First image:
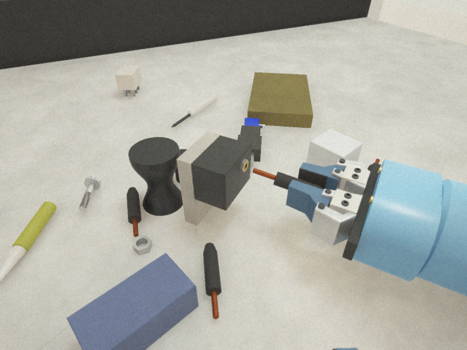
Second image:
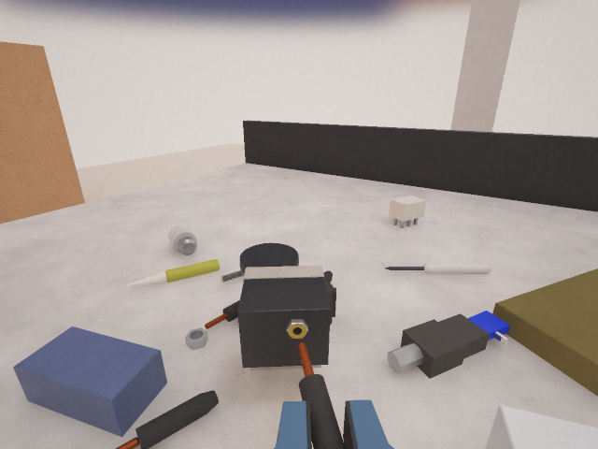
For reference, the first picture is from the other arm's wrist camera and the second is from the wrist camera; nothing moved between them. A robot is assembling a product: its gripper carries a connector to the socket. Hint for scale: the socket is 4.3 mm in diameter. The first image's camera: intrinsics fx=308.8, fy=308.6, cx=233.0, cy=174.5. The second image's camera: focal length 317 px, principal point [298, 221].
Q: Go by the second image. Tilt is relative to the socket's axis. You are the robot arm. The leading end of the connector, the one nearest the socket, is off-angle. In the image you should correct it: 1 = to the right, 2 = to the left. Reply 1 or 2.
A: 1
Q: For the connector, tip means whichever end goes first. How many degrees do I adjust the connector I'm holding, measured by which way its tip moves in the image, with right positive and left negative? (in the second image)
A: 9.8°
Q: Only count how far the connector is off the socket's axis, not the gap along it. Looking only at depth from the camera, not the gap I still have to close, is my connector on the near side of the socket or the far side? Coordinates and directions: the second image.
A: It's on the far side.
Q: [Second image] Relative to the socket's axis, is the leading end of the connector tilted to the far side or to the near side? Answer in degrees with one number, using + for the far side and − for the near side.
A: -12.5
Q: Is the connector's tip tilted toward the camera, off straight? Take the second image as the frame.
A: Yes.
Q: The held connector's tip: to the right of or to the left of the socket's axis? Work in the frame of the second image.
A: right
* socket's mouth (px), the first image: [245, 166]
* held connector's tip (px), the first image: [253, 170]
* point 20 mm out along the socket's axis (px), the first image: [270, 173]
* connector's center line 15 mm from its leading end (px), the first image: [271, 176]
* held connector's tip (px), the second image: [301, 344]
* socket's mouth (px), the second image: [297, 331]
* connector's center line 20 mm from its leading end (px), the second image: [312, 386]
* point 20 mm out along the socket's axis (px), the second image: [299, 364]
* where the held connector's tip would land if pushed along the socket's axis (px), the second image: [300, 336]
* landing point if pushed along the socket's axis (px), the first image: [246, 168]
